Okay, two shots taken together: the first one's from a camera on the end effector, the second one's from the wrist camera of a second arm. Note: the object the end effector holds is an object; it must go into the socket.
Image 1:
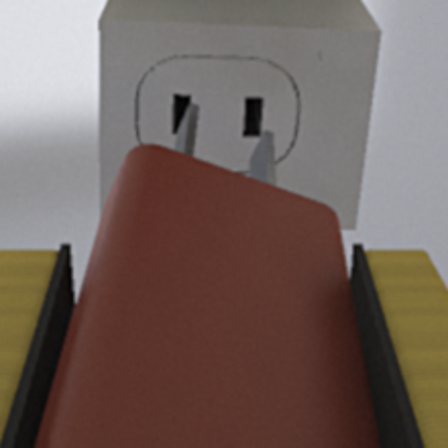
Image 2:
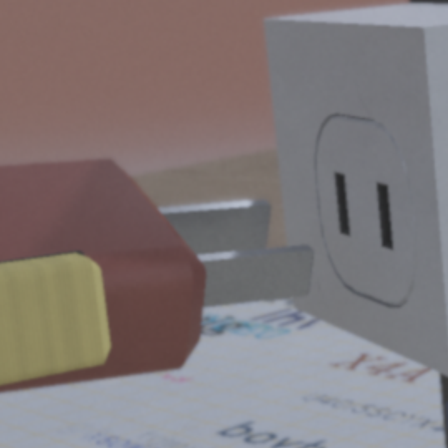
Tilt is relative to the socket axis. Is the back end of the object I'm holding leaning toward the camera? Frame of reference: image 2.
Yes.
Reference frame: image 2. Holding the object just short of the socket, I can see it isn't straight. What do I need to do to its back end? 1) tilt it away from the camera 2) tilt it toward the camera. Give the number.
1
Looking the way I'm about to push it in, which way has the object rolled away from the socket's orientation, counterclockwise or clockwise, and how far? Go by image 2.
Clockwise, 19.1°.
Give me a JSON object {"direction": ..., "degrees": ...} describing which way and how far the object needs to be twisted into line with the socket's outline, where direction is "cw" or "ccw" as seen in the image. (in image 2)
{"direction": "ccw", "degrees": 19.1}
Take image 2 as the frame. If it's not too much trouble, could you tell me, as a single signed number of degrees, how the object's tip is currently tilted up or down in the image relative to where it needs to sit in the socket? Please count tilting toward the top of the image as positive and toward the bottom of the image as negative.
-3.8°
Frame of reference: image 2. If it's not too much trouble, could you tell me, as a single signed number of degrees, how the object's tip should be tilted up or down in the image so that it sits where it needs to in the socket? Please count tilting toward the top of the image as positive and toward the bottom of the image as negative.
+3.8°
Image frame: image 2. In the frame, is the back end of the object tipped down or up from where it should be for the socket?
up
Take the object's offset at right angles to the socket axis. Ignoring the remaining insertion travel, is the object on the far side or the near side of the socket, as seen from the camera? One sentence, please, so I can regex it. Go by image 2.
It is on the far side.
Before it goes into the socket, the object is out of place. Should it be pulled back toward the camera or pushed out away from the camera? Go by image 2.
Pulled back
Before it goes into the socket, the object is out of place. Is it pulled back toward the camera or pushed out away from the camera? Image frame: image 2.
Pushed out
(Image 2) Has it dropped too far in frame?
Yes
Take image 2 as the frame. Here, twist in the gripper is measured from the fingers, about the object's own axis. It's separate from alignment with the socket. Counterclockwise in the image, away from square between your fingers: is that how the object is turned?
No
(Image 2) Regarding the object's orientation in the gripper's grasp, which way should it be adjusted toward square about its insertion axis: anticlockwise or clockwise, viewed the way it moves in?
Anticlockwise
